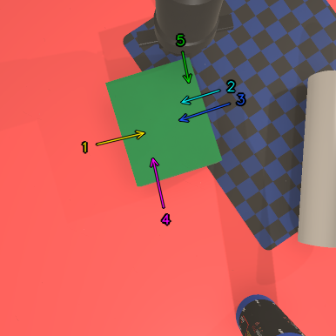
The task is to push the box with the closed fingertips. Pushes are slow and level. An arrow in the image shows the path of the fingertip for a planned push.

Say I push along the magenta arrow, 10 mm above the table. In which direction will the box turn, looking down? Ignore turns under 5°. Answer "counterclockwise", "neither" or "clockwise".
clockwise
